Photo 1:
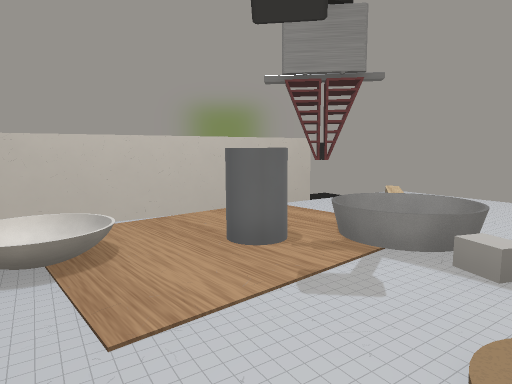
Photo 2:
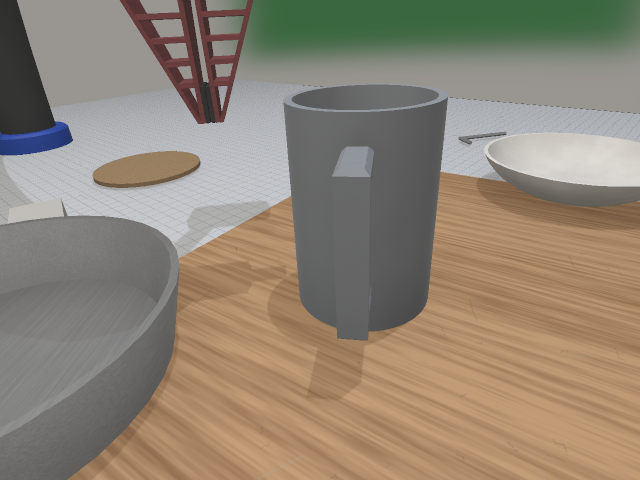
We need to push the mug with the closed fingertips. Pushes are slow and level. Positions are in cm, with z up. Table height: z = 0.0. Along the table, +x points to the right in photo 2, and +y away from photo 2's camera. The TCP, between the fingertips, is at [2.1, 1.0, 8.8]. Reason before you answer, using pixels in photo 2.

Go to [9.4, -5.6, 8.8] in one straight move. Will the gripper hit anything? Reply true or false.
Path of the gripper's tip: [212, 119] to [377, 151]
Height above the table: 8.8 cm to 8.8 cm
After 3.7 cm, a finger hits the mug at [283, 99].
Answer: true
